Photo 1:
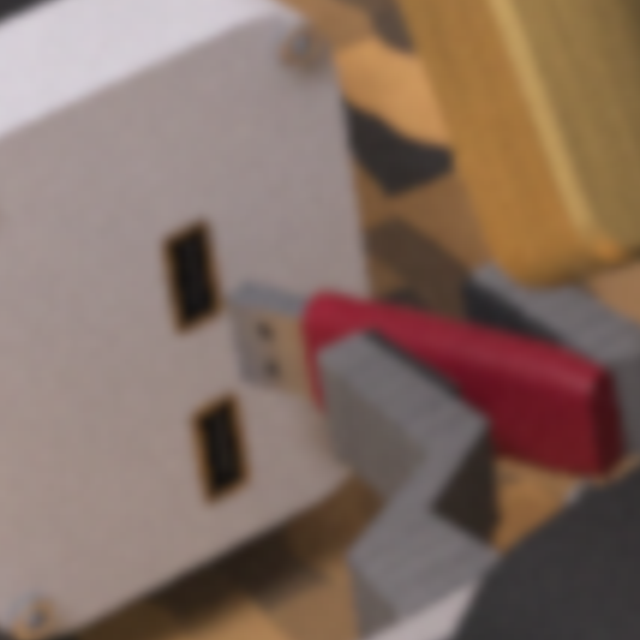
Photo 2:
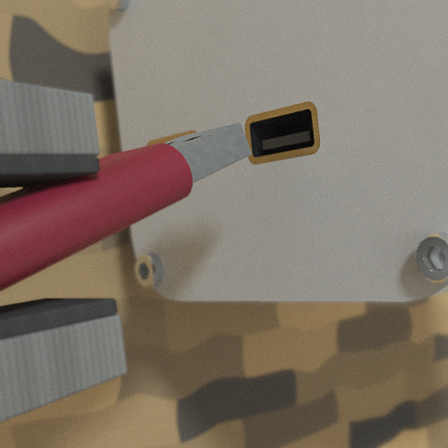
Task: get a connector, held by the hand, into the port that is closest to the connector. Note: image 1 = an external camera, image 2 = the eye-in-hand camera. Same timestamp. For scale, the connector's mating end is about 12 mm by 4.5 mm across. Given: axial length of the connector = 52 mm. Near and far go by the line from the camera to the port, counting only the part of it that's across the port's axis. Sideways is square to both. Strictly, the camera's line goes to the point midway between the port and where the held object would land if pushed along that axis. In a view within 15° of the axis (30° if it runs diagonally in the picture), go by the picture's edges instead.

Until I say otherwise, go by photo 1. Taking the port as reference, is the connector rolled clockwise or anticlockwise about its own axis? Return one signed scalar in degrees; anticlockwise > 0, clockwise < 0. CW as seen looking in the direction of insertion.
0
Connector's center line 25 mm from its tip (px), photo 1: (412, 374)
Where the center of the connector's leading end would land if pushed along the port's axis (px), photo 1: (204, 303)
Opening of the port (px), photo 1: (192, 277)

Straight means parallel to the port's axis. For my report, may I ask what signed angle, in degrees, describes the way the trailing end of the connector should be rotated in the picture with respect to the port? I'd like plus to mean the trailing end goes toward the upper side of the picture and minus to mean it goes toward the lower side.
-18°
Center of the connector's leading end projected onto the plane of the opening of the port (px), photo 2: (260, 146)
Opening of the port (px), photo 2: (280, 134)

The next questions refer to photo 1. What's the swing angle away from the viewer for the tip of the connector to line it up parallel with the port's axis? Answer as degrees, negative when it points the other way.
10

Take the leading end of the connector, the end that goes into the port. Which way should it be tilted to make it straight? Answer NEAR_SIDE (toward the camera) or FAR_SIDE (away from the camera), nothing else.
FAR_SIDE

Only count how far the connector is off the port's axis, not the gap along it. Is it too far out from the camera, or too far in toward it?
Too far out from the camera, 4.2 mm.
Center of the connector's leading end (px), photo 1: (241, 330)
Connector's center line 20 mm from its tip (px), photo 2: (92, 199)
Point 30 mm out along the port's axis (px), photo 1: (336, 380)
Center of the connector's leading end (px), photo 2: (216, 144)

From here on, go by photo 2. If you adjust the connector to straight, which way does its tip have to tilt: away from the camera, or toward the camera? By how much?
Toward the camera, 6 degrees

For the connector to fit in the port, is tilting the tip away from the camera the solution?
No
